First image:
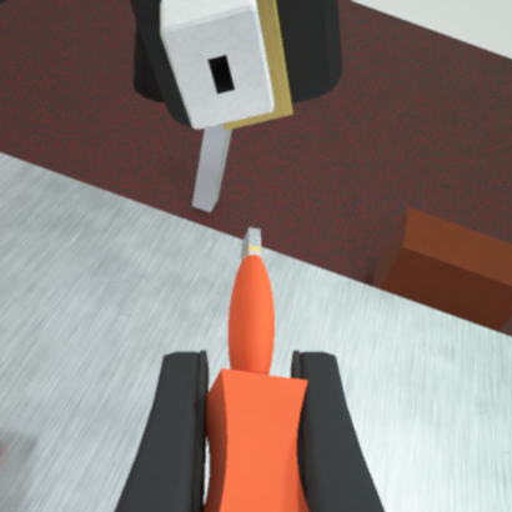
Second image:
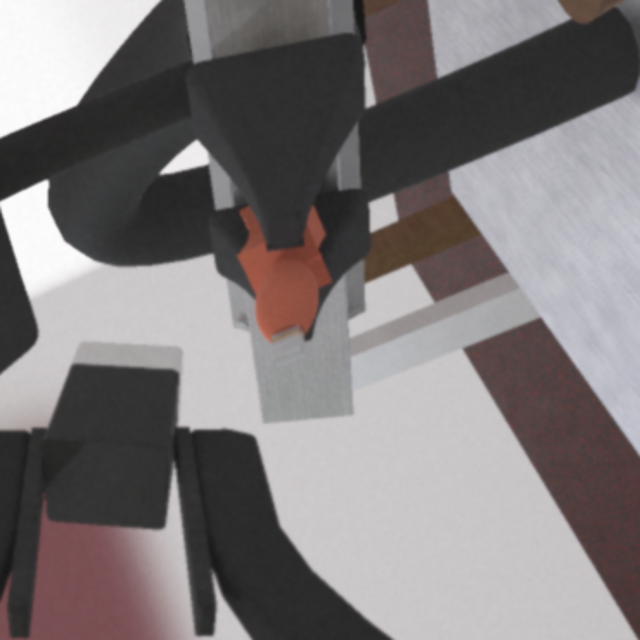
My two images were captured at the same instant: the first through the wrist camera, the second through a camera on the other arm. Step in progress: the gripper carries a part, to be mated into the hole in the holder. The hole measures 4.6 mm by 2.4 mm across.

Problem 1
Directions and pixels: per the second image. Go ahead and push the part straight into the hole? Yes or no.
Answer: No. Tilt the part's back end 5 degrees farther from the camera, pivoting on its tip. Twist it 29 degrees counterclockwise, as seen from its back end. Move the part 21.0 mm left and 1.5 mm farther from the camera. Then slide it straight in.

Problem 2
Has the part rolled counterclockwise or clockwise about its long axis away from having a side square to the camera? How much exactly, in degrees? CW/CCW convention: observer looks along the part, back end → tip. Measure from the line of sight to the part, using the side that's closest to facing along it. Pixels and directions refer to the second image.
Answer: 20 degrees clockwise

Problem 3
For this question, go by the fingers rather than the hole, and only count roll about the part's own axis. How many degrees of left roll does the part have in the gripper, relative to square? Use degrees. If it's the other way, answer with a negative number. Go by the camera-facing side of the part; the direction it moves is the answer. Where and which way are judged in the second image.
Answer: 17
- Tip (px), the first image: [250, 236]
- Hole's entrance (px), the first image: [221, 75]
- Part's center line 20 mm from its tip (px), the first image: [250, 350]
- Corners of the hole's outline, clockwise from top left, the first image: [207, 59], [226, 54], [235, 89], [217, 94]
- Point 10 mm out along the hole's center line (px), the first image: [226, 127]
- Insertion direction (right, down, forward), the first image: [-0.08, -0.87, 0.48]
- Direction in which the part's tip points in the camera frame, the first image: [0.00, -0.89, 0.46]
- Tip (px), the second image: [288, 356]
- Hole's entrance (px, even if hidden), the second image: [130, 381]
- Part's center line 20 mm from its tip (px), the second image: [285, 288]
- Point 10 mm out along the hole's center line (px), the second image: [138, 347]
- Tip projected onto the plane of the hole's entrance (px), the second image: [290, 382]
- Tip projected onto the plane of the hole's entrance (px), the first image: [246, 201]

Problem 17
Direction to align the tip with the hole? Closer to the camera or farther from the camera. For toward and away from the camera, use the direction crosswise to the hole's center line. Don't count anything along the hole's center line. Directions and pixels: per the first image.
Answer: Closer
